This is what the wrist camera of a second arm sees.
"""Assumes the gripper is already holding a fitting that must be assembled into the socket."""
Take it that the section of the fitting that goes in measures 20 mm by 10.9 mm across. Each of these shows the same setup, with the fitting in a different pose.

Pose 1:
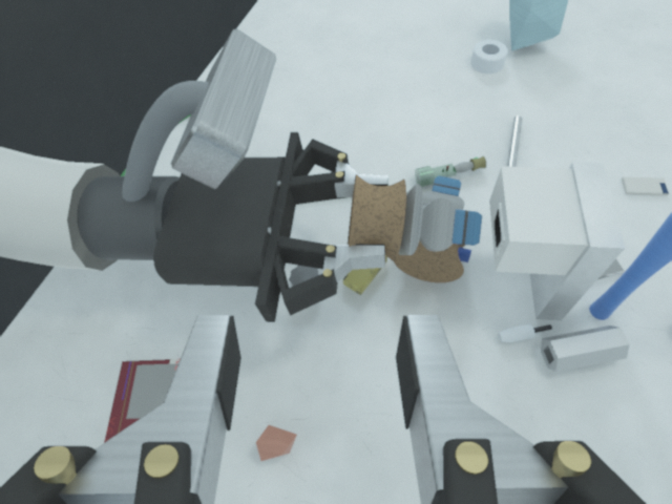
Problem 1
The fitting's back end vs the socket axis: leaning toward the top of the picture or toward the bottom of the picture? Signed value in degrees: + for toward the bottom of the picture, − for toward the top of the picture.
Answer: -4
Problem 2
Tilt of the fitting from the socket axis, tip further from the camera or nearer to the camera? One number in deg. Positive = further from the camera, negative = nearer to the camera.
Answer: 6
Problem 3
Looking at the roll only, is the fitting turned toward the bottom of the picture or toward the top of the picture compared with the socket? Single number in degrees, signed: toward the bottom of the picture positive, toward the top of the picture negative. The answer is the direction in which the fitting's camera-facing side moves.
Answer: 30
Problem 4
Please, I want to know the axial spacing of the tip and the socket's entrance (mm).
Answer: 10.3

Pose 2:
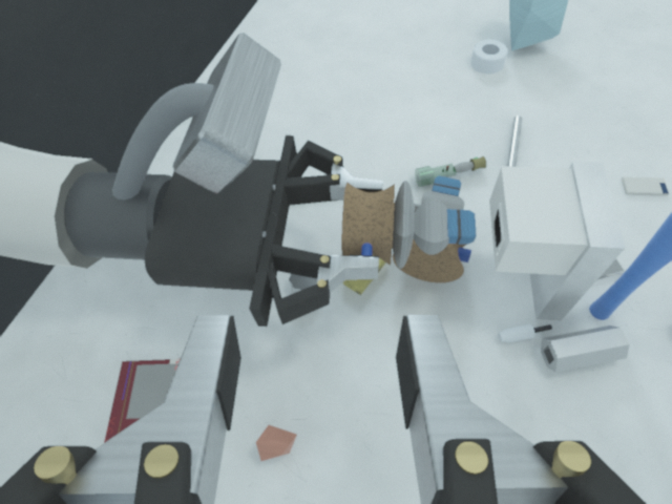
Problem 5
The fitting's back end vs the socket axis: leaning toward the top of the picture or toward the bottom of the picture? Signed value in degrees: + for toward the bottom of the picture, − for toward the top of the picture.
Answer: 0
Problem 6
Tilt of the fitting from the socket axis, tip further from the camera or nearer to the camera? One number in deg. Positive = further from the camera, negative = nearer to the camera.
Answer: 0
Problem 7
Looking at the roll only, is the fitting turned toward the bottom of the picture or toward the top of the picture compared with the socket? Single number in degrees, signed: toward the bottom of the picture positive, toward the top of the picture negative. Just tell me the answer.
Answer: 0
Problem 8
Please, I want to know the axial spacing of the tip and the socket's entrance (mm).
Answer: 13.3

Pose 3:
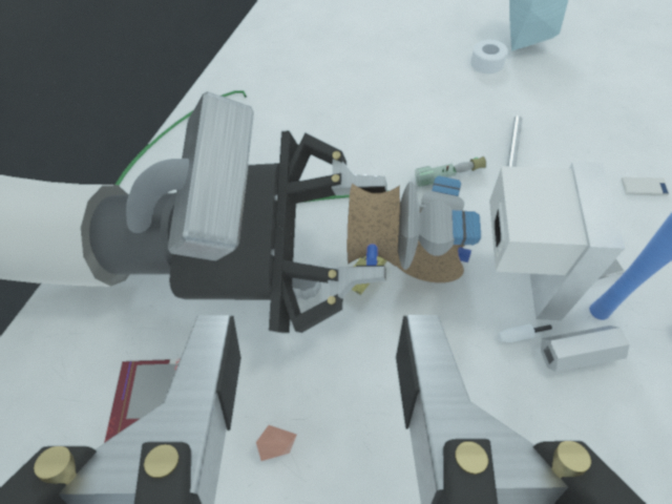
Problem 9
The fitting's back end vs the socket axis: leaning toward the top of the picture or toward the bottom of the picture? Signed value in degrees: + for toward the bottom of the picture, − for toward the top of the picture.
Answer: 0
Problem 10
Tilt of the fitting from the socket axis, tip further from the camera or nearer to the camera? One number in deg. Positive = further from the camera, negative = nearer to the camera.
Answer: 0
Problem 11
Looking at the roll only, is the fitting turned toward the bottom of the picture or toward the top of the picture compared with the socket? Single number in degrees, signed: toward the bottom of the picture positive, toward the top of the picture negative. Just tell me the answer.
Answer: 0
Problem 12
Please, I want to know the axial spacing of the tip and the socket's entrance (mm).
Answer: 10.3

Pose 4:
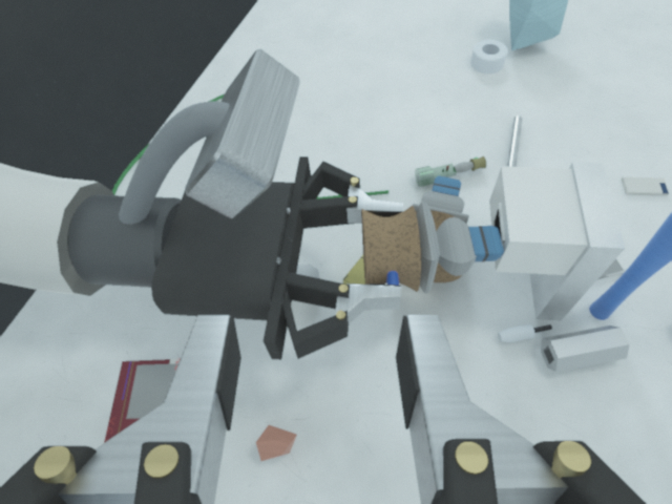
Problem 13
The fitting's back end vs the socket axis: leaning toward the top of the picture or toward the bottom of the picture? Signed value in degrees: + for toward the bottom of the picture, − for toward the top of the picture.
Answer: 6
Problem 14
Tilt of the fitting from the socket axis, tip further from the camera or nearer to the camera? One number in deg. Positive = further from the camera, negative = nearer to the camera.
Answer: 4
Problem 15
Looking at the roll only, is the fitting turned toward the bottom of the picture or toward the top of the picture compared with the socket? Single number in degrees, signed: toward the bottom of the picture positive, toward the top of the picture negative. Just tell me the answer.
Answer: -2
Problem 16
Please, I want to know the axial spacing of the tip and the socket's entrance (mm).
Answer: 1.2

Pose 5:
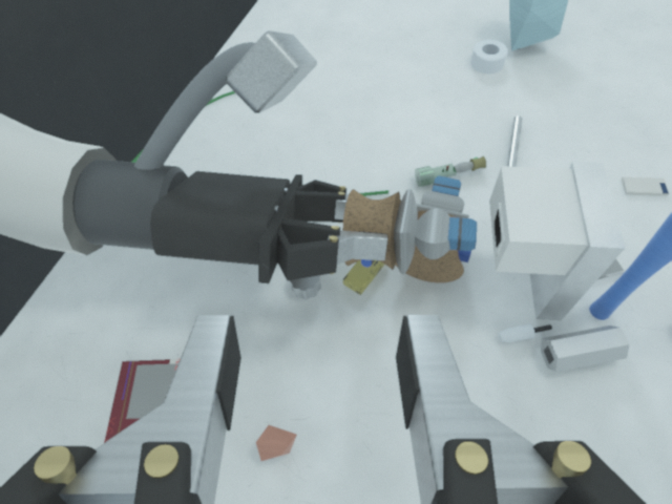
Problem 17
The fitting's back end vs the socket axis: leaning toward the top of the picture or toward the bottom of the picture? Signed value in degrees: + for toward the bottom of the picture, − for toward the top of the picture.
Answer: -1
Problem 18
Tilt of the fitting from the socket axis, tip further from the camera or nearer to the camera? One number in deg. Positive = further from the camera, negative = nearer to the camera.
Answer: -8
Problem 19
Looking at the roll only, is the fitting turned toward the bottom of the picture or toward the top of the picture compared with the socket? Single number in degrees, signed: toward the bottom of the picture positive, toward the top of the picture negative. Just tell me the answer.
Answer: -12
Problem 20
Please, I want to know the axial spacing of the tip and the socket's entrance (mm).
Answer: 11.3

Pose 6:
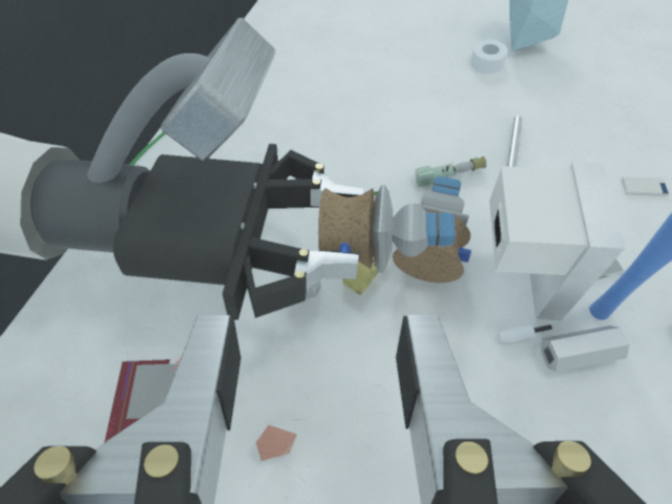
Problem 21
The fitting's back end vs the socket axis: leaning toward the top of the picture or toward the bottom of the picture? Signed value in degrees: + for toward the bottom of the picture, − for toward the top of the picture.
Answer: 1
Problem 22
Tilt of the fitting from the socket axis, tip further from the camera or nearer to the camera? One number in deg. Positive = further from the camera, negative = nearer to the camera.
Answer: -2
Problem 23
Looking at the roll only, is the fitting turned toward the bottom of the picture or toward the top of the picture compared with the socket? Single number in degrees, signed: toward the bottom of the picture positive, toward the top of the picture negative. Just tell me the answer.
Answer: -10
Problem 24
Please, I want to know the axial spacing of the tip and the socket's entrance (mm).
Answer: 25.5
